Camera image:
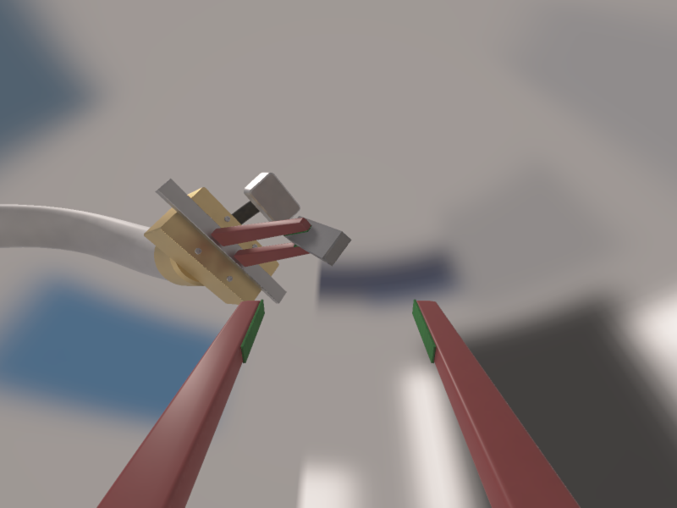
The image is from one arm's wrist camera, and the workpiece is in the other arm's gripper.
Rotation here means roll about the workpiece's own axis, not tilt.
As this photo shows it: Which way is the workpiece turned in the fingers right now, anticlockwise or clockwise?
Anticlockwise
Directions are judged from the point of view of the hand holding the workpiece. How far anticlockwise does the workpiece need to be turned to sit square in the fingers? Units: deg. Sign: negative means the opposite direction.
9.6
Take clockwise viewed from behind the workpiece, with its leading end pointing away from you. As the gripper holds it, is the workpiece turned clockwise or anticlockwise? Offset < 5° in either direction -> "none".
Clockwise
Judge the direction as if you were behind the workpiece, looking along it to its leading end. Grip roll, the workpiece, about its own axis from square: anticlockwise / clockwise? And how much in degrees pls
9.6° clockwise
